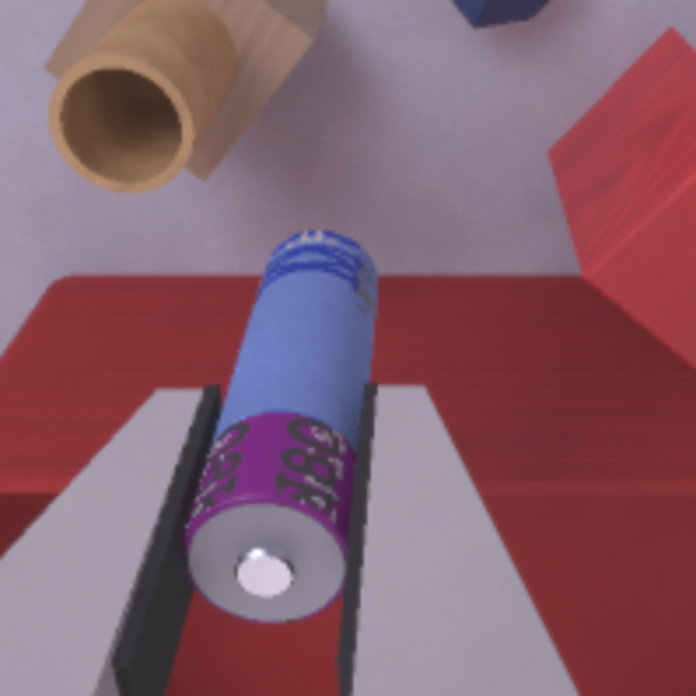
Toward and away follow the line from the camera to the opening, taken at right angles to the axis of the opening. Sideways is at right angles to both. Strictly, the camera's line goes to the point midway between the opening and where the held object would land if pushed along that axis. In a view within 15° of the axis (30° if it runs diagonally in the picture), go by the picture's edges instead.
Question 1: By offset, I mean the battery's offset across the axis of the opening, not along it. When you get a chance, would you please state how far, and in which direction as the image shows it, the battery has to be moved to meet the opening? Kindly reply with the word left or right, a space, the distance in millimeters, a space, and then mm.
left 32 mm
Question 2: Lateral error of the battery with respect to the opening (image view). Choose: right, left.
Right
